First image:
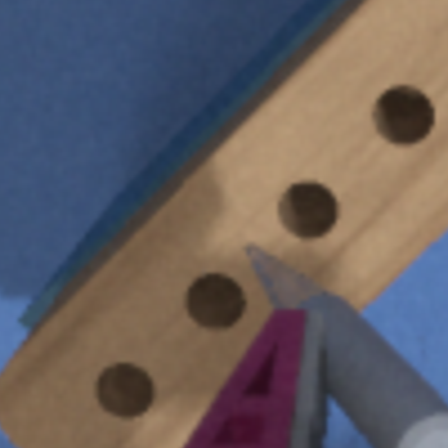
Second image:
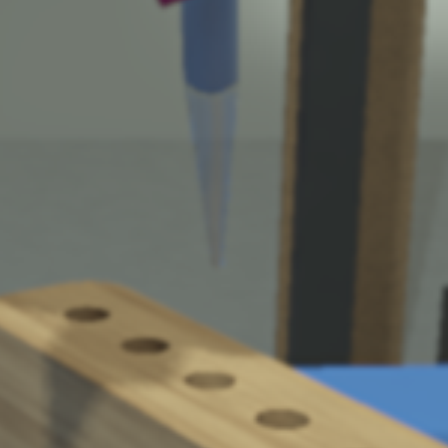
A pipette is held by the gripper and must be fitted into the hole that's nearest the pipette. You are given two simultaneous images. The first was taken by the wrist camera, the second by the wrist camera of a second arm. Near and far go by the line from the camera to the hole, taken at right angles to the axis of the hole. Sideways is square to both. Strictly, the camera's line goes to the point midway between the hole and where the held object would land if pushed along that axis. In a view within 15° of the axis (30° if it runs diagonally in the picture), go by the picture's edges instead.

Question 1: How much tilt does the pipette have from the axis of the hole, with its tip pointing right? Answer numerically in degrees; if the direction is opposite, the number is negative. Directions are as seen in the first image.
-19
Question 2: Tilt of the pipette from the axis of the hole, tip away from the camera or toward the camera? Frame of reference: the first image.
away
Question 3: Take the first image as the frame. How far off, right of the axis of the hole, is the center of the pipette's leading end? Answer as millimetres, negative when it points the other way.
-5
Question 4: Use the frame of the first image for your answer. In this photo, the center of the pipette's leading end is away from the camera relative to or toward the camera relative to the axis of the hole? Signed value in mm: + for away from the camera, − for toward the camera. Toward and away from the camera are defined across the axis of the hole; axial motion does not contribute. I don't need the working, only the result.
2
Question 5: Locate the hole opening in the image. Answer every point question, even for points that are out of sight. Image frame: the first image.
(308, 210)
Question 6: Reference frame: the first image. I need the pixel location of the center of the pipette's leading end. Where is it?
(250, 248)
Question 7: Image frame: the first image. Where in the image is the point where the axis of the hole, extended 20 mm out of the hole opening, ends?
(291, 254)
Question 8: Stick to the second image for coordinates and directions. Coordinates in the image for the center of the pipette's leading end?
(216, 265)
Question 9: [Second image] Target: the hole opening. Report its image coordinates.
(210, 380)
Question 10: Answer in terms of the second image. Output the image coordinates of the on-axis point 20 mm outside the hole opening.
(213, 255)
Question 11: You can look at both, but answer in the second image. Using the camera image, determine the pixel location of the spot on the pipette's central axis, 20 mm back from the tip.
(213, 155)
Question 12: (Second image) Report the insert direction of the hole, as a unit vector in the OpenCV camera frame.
[-0.03, 0.92, 0.39]
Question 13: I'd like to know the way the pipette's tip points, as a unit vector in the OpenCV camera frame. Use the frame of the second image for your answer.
[0.01, 0.73, 0.69]
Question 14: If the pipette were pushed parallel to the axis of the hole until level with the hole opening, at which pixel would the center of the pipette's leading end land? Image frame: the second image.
(214, 368)
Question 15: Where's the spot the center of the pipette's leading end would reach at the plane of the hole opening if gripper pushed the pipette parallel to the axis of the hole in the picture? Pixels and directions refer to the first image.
(267, 212)
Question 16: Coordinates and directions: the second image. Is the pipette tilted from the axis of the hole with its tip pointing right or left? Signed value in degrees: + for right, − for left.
2
